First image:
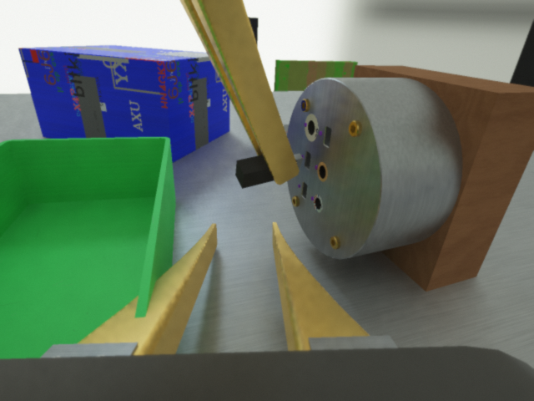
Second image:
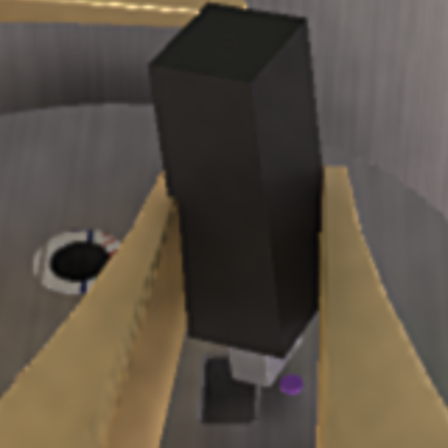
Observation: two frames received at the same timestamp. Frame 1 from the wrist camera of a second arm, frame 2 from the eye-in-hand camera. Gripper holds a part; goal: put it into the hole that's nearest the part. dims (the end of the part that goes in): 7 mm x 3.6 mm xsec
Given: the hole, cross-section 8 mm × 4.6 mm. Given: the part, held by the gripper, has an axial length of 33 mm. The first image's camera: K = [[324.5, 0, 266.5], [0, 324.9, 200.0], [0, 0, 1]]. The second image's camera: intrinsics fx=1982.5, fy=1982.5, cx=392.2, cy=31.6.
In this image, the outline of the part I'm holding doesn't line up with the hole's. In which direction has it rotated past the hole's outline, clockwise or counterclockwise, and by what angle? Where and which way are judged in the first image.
Clockwise, 25°.
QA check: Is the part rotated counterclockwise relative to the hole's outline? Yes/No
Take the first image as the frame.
No
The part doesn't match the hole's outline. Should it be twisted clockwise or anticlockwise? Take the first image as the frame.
anticlockwise
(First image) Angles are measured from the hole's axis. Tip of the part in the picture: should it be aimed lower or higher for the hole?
lower
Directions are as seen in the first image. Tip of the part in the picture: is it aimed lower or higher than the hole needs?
higher
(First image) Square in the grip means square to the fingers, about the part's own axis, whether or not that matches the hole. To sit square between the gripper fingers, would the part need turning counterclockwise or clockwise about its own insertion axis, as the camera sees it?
Counterclockwise
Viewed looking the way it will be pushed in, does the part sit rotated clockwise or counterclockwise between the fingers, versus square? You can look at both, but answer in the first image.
clockwise
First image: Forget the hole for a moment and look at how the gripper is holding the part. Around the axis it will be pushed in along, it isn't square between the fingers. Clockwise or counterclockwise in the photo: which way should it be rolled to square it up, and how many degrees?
counterclockwise, 25 degrees
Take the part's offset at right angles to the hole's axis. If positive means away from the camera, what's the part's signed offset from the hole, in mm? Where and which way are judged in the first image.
+3.6 mm
